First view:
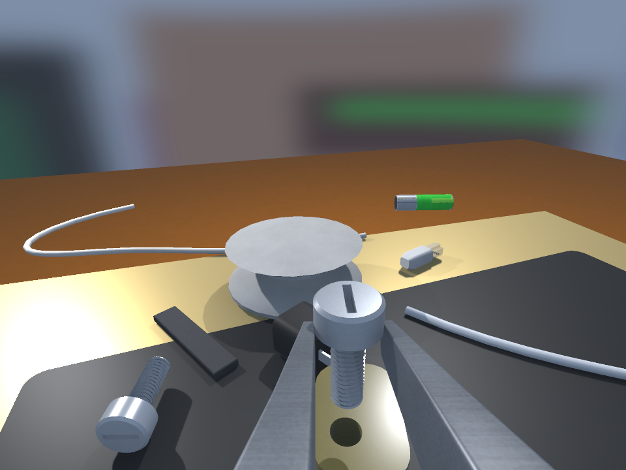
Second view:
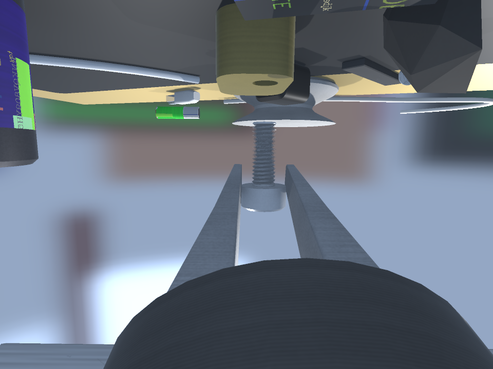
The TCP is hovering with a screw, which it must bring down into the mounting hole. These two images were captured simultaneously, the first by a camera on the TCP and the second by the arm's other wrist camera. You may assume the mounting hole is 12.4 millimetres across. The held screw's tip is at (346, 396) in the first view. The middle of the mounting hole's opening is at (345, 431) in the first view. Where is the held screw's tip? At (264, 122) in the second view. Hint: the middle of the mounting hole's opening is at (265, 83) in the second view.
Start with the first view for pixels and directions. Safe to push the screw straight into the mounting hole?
Yes. It's lined up and straight, so push it straight in.
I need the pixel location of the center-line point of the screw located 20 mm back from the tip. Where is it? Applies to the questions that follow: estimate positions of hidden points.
(347, 353)
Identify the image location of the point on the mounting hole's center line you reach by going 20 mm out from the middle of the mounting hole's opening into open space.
(346, 393)
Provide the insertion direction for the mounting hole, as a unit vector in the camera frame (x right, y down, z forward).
[0.02, 0.91, 0.41]
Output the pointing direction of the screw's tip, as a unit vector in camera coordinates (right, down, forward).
[0.02, 0.91, 0.41]
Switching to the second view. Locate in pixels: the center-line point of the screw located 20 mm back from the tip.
(263, 163)
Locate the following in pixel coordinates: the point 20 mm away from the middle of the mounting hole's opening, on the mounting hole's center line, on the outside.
(264, 125)
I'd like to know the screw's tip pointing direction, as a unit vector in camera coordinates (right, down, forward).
[0.01, -0.99, -0.14]
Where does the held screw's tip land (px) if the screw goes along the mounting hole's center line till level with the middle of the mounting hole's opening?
(265, 83)
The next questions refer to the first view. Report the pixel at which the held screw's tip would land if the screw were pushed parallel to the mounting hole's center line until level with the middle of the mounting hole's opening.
(345, 431)
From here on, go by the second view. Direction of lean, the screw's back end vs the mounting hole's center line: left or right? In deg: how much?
0°
